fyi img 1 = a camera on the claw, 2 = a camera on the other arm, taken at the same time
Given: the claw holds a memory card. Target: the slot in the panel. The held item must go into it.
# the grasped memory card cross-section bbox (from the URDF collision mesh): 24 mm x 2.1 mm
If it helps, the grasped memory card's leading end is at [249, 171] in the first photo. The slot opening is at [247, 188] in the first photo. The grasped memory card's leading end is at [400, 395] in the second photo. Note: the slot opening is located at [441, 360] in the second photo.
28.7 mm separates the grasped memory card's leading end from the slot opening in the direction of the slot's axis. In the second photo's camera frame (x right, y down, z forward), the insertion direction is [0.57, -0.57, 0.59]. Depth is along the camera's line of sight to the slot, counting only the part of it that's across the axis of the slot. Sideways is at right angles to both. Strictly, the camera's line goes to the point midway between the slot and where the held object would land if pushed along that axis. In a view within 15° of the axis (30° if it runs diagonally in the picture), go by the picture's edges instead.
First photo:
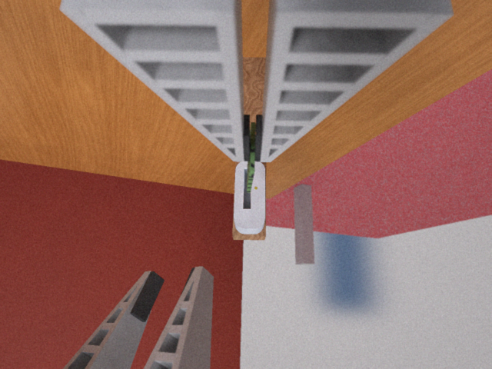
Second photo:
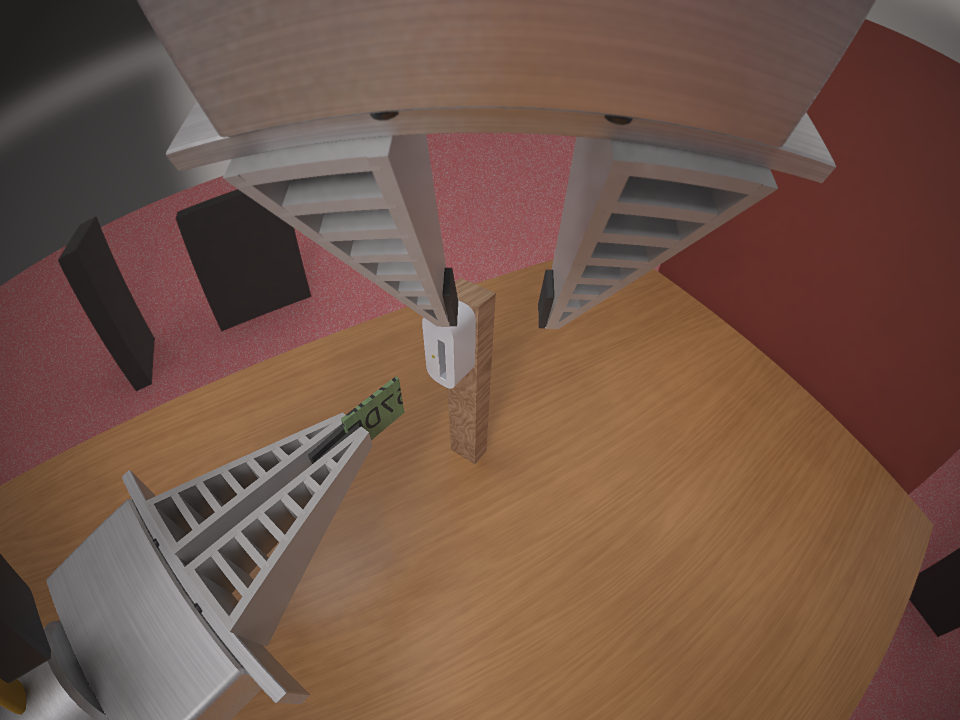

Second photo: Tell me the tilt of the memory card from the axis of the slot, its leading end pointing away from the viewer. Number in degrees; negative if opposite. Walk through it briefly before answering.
If it were straight, the memory card would be seen about 66° from end-on
It's seen about 66° from end-on
Its tail end leans 66 - 66 = 0°
Final answer: 0
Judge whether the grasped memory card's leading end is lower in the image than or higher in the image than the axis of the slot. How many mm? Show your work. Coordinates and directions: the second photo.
Leading end at [400, 395], slot at [441, 360]
Gap along the axis ≈ 28.7 mm
Pushed straight in, it lands at [440, 359]
Its miss has a component of 2.2 px toward the top of the picture
Scale that way ≈ 2.03 px/mm
Offset = 2.2 / 2.03 = 1.1 mm
Final answer: 1.1 mm higher
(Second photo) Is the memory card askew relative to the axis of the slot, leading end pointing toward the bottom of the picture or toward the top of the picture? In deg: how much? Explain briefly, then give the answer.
Leading end at [400, 395]
20 mm back along its center line: [368, 420]
If it were straight, that would be at [370, 422]
The difference has a component of 2.5 px toward the top of the picture
At about 2.28 px/mm, that's 2.5 / 2.28 = 1.1 mm
Its tail end leans asin(1.1 / 20) = 3° that way, so its leading end points toward the bottom of the picture
Final answer: 3° down
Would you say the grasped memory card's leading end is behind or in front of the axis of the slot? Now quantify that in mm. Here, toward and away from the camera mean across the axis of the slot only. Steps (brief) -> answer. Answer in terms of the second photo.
The second photo: leading end at [400, 395], slot at [441, 360]
The first photo: leading end at [249, 171], slot at [247, 188]
Let g be the gap along the axis, d the offset away from the second photo's camera, and s the offset downward in the second photo
s ≈ -1.1 mm
In the second photo it looks 24.6 mm out along the axis: 0.85 g + 0.52 d = 24.6
In the first photo it looks 1.1 mm across the axis (right is positive): 0.59 d - 0.81 s = 1.1
Solving: g = 28.7 mm, d = 0.4 mm
Final answer: 0.4 mm behind
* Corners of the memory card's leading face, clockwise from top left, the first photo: [247, 150], [251, 150], [250, 192], [246, 192]
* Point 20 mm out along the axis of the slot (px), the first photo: [247, 176]
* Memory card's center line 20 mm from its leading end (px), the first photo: [251, 156]
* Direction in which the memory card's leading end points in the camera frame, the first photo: [-0.05, 0.29, 0.95]
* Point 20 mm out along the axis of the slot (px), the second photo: [414, 385]
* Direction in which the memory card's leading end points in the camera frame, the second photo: [0.61, -0.53, 0.59]
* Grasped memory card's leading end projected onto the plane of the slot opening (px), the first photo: [249, 188]
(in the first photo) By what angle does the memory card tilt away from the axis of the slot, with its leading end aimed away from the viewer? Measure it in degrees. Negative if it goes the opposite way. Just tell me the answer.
+1
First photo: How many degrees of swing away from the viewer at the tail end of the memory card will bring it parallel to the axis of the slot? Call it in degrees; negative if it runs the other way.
+1
